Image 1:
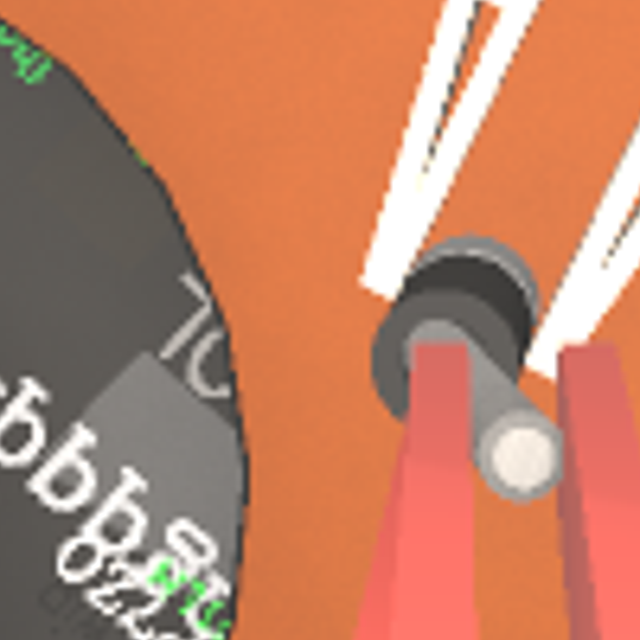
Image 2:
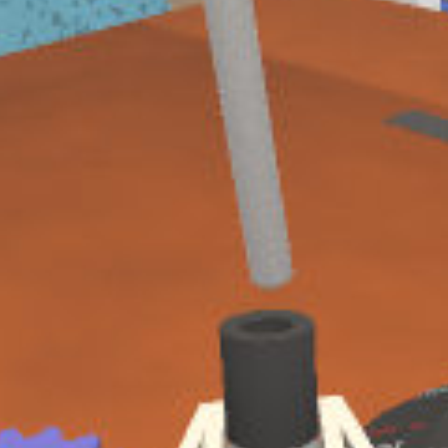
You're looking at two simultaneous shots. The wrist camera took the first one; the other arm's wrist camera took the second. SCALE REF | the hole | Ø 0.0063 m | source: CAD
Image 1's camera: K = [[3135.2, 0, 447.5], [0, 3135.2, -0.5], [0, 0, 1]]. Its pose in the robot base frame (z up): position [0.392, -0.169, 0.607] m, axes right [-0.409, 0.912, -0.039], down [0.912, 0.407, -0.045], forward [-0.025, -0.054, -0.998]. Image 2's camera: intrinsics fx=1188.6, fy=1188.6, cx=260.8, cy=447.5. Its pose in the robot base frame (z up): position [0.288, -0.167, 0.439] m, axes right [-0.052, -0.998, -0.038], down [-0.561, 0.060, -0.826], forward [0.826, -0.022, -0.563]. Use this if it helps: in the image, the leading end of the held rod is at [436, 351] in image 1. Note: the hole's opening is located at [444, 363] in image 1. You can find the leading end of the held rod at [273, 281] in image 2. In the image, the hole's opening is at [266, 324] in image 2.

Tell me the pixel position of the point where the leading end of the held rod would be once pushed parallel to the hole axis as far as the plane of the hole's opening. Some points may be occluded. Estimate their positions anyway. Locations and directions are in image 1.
[444, 334]
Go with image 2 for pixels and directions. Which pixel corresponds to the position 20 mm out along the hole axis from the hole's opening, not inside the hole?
[257, 152]
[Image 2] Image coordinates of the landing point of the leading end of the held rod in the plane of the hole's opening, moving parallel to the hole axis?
[275, 329]
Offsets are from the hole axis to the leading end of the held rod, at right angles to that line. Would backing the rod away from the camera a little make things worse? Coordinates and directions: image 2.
No
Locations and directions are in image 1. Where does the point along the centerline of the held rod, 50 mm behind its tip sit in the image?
[499, 427]
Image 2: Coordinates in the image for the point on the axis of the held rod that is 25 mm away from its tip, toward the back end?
[238, 65]
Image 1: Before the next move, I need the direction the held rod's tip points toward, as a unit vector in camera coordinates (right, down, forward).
[-0.07, 0.03, 1.00]
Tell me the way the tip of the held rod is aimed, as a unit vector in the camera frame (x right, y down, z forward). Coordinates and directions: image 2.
[0.15, 0.80, 0.58]
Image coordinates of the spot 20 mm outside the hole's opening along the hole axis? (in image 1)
[415, 429]
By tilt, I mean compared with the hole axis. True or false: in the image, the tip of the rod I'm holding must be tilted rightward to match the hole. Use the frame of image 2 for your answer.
False
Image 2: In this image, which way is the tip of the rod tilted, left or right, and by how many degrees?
Right, 6 degrees
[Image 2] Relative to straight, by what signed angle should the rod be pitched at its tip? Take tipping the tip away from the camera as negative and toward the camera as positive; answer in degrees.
+11°
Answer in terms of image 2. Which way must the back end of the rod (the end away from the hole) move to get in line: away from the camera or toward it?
Away from the camera
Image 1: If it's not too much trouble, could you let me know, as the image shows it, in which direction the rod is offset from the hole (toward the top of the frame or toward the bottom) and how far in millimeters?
Toward the top of the frame, 2.3 mm
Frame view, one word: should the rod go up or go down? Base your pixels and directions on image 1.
down
